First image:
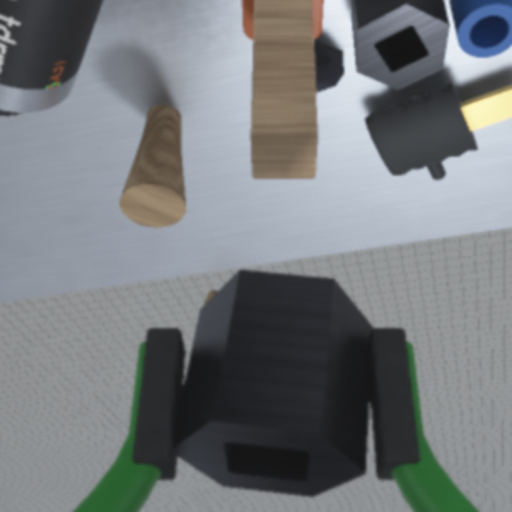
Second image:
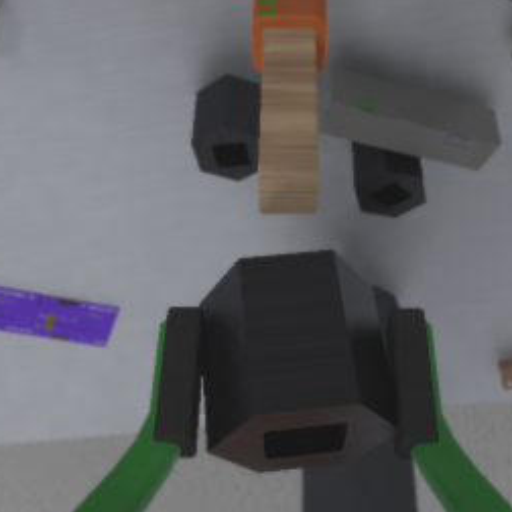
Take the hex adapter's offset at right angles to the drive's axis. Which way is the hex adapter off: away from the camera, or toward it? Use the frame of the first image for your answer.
away

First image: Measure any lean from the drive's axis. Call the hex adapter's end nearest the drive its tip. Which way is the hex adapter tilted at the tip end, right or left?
Right

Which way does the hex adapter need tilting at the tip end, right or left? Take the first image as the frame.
Left

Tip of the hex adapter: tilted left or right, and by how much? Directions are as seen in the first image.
Right by 6.9°
